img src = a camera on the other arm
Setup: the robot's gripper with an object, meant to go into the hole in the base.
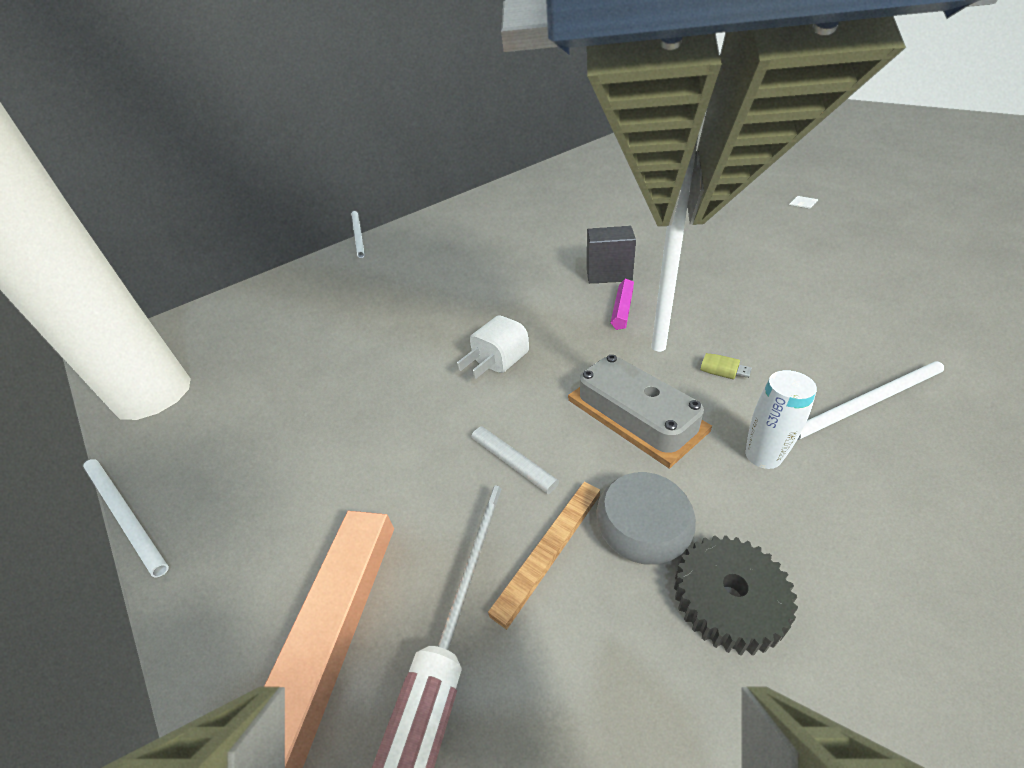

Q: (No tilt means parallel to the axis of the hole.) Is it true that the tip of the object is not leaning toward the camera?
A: No
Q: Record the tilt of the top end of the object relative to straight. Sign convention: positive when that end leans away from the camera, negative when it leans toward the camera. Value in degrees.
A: 2°
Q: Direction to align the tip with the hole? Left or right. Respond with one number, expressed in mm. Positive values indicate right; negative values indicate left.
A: -0.2
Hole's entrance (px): (651, 391)
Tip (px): (658, 347)
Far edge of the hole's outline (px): (652, 386)
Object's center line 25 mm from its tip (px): (665, 301)
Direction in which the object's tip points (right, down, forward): [0.09, 0.75, 0.65]
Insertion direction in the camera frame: [0.09, 0.73, 0.67]
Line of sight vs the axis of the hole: 48 degrees
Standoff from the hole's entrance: 28.5 mm
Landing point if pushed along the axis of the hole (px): (652, 391)
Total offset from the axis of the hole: 0.2 mm
